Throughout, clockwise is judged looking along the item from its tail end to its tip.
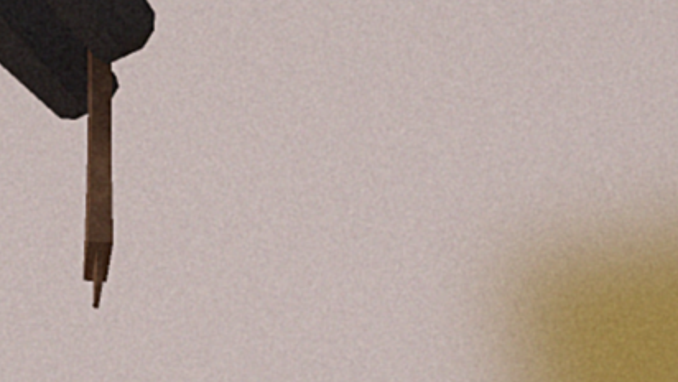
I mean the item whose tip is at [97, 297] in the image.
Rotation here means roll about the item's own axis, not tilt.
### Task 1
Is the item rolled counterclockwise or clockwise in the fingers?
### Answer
clockwise
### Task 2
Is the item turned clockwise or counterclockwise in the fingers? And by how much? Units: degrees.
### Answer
16° clockwise
